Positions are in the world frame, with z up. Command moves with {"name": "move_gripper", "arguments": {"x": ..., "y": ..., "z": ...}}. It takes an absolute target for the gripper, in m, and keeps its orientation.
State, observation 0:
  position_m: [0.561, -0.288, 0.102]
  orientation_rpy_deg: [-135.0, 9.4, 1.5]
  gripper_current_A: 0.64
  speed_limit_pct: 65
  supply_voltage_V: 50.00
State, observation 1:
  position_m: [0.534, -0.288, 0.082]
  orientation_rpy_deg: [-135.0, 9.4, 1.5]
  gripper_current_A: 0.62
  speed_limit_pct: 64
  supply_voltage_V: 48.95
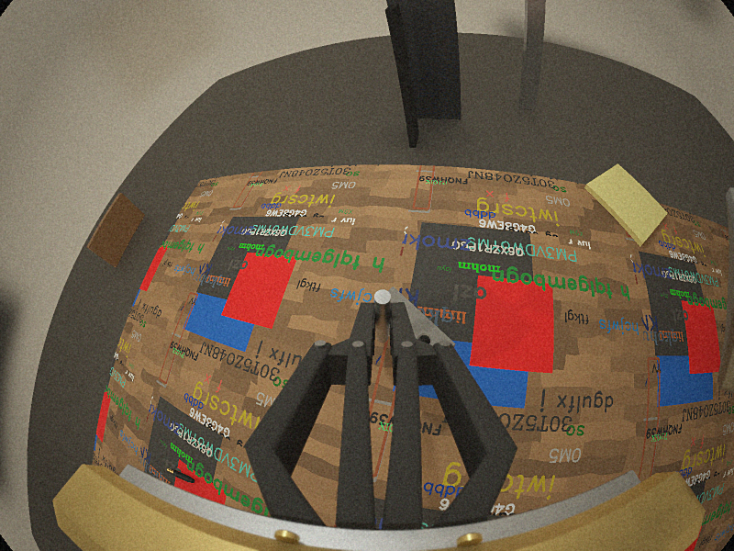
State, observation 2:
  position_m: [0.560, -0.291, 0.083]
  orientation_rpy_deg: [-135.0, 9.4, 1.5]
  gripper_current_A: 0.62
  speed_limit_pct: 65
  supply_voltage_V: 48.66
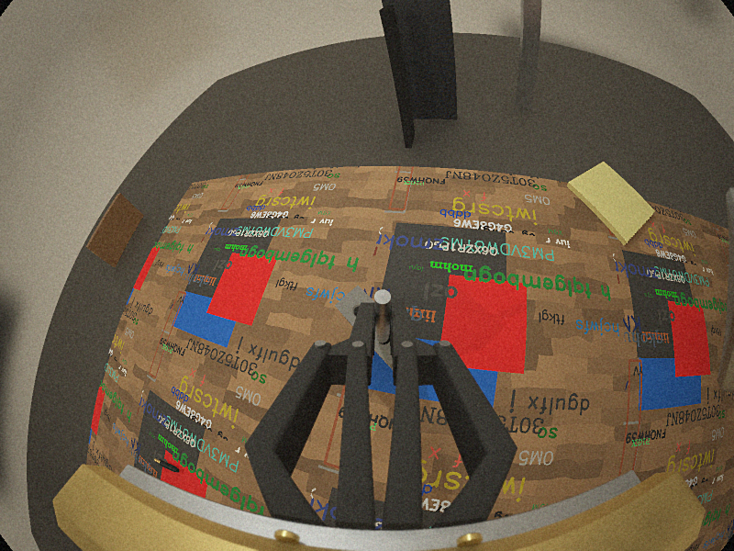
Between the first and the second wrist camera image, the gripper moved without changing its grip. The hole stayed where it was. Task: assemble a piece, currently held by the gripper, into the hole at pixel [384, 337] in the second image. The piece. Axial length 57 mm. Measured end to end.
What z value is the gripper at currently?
0.083
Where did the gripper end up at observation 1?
[0.534, -0.288, 0.082]
